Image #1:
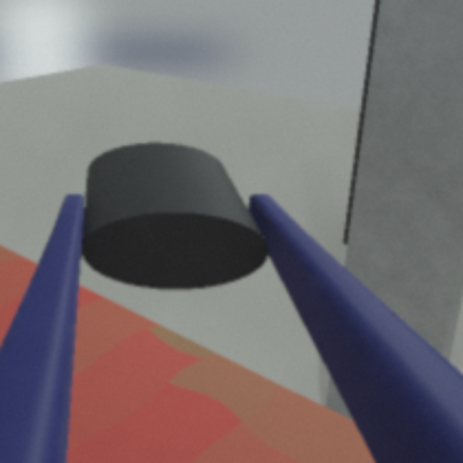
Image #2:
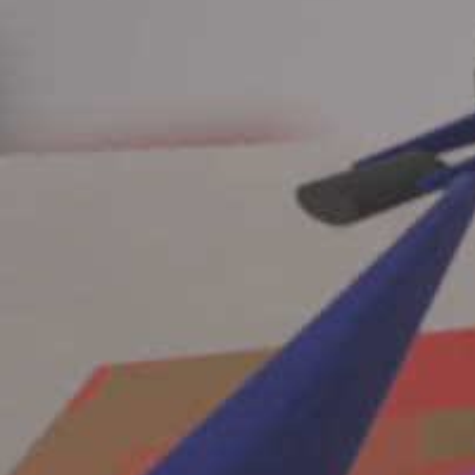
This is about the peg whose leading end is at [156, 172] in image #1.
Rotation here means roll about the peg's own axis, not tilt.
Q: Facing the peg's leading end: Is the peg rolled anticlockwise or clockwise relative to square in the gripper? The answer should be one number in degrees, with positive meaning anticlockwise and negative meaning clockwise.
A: +0.8

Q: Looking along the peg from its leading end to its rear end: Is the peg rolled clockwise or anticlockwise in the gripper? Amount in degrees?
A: Anticlockwise, 0.8 deg
